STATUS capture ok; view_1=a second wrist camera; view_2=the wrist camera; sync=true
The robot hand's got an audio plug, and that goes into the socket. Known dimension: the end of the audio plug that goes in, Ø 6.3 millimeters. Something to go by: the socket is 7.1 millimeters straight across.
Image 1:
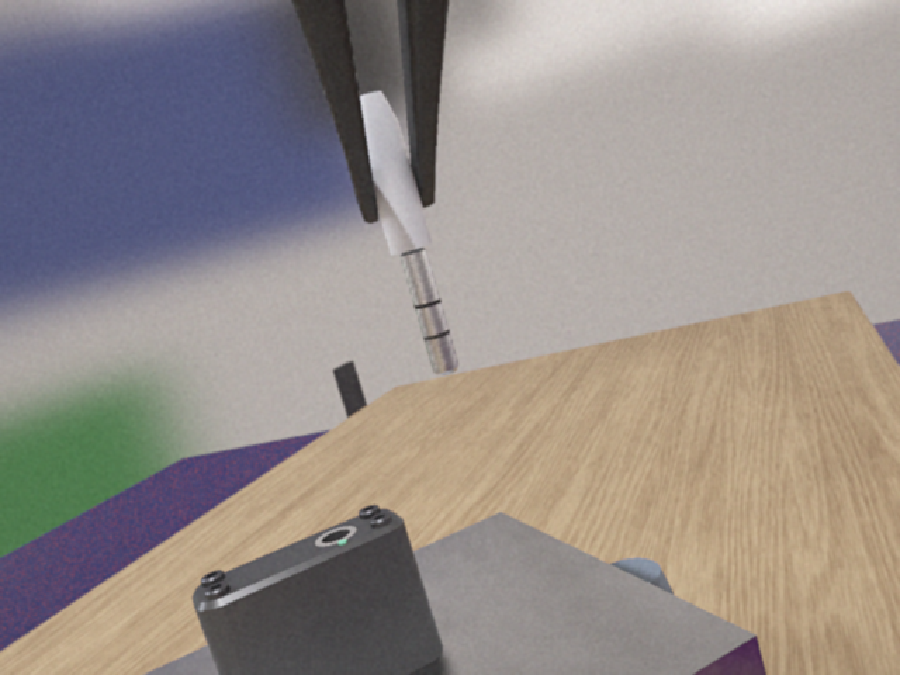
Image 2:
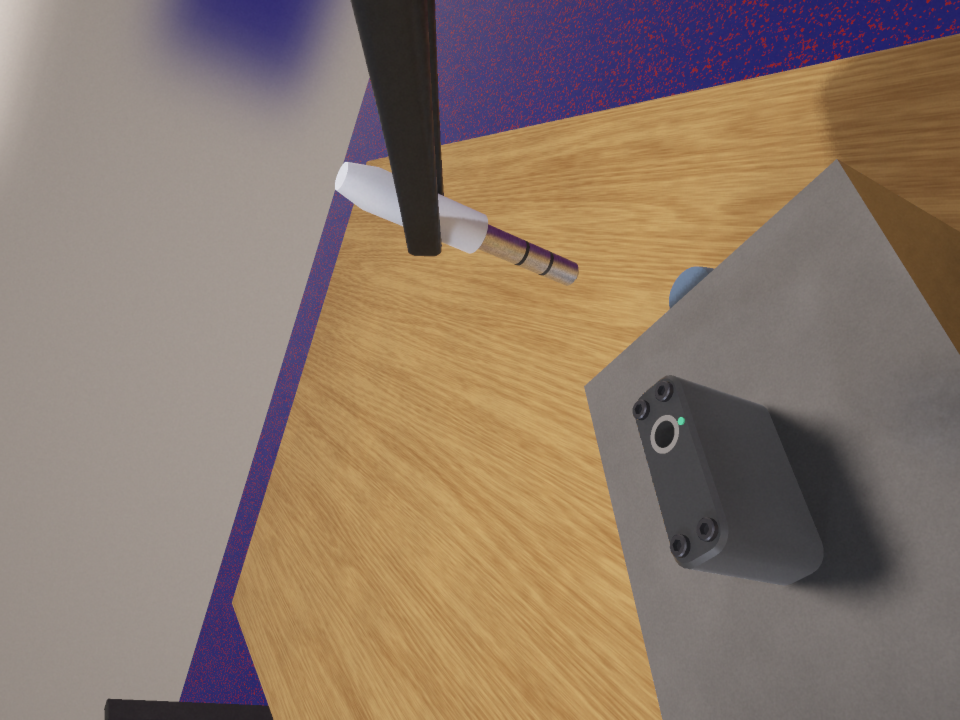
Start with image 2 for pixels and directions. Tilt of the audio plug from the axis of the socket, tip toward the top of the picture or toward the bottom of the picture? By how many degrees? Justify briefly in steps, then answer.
Tip at (573, 275)
50 mm back along its center line: (402, 202)
If it were straight, that would be at (397, 207)
The difference has a component of 6.2 px toward the top of the picture
At about 4.51 px/mm, that's 6.2 / 4.51 = 1.4 mm
Its tail end leans asin(1.4 / 50) = 2° that way, so its tip points toward the bottom of the picture
So: 2 deg down
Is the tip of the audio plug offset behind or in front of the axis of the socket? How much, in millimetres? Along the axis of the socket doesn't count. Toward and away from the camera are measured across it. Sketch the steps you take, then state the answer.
Image 2: tip at (573, 275), socket at (664, 434)
Image 1: tip at (447, 372), socket at (335, 536)
Let g be the gap along the axis, d the offset away from image 2's camera, and s the offset downward in image 2
s ≈ -30.9 mm
In image 2 it looks 32.2 mm out along the axis: 0.74 g + 0.67 d + 0.07 s = 32.2
In image 1 it looks 35.9 mm across the axis (right is positive): 0.63 d - 0.78 s = 35.9
Solving: g = 29.5 mm, d = 18.7 mm
So: 18.7 mm behind
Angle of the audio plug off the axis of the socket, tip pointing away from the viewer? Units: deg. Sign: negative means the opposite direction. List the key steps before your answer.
Tip at (573, 275)
50 mm back along its center line: (402, 202)
If it were straight, that would be at (397, 207)
The difference has a component of 2.7 px toward the viewer
At about 1.51 px/mm, that's 2.7 / 1.51 = 1.8 mm
Its tail end leans asin(1.8 / 50) = 2° that way, so its tip points away from the viewer
So: +2
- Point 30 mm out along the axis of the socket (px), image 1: (297, 416)
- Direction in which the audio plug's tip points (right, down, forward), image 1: [0.27, 0.95, 0.17]
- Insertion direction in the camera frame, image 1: [0.28, 0.95, 0.13]
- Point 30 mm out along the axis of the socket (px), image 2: (571, 407)
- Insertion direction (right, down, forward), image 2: [0.85, 0.25, 0.47]
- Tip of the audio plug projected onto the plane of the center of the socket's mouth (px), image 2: (658, 307)
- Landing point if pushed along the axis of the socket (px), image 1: (481, 488)
